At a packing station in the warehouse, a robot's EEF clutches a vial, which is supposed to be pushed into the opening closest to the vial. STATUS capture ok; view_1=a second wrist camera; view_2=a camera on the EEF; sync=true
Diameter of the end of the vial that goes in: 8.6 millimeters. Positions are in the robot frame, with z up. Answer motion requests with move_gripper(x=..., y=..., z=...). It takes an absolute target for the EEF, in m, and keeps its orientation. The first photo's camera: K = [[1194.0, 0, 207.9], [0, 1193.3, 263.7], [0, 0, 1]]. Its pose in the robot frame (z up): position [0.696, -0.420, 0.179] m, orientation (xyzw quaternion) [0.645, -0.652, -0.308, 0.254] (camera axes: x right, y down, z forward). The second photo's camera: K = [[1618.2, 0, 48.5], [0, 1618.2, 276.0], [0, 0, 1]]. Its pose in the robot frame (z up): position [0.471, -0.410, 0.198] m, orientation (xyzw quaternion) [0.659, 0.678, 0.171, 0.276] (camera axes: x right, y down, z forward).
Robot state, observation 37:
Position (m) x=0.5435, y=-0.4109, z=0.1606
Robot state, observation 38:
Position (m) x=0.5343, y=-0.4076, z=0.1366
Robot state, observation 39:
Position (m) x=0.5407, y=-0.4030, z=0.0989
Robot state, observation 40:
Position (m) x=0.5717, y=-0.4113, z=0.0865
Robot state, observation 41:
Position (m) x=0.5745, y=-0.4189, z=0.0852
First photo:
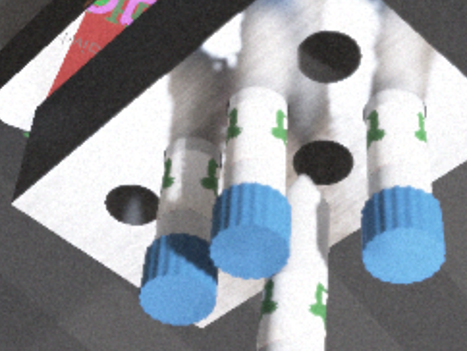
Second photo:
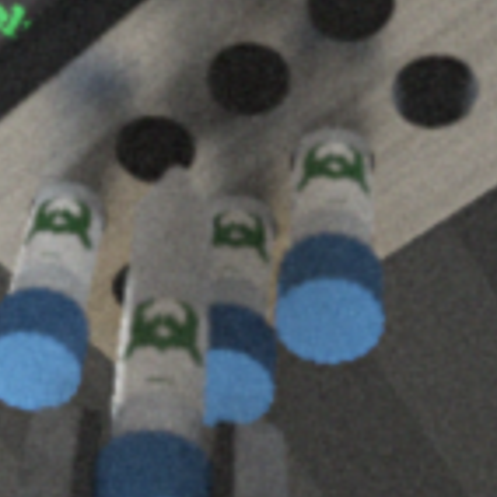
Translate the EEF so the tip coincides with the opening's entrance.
move_gripper(x=0.5742, y=-0.4219, z=0.0810)
